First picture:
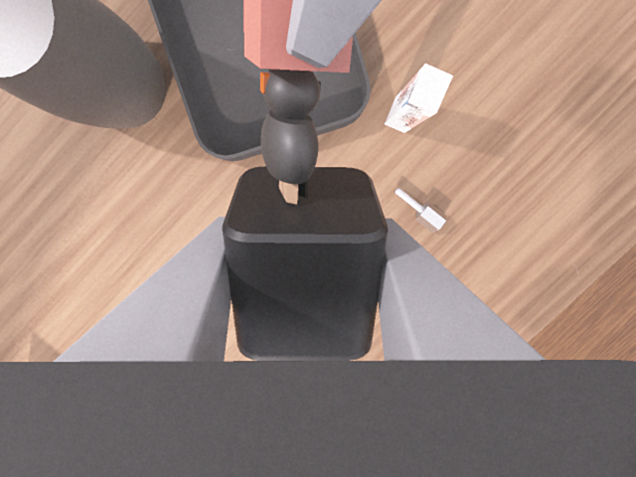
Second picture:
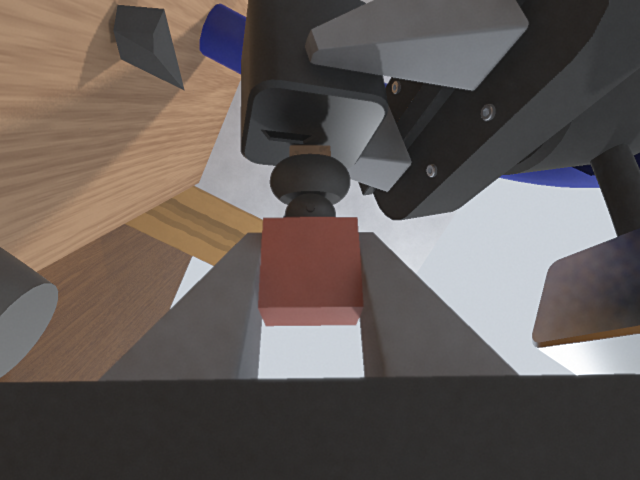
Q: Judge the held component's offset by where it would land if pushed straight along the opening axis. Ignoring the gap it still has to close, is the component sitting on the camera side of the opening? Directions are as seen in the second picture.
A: No
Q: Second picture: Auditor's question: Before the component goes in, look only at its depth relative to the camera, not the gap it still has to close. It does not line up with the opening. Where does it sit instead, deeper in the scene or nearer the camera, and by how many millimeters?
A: Deeper in the scene, 5 mm
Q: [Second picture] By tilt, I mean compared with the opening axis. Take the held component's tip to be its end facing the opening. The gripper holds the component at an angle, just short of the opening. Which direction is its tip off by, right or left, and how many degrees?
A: Right, 3.2 degrees
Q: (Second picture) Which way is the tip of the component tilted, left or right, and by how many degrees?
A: Right, 3.2 degrees
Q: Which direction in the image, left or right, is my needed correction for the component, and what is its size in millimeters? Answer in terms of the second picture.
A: Left, 7 mm
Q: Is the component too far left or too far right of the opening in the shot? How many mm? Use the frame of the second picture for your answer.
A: Right, 7 mm
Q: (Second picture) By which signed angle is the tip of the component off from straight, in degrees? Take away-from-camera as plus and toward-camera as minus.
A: +4.0°
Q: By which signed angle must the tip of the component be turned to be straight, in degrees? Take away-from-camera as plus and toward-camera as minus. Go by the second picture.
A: -4.0°
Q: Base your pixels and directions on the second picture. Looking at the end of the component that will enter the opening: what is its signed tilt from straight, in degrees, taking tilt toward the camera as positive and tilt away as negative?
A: -4.0°
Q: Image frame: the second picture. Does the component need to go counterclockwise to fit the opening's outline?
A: No
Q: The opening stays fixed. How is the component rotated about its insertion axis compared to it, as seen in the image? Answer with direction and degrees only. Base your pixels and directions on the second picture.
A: counterclockwise 14.5 degrees
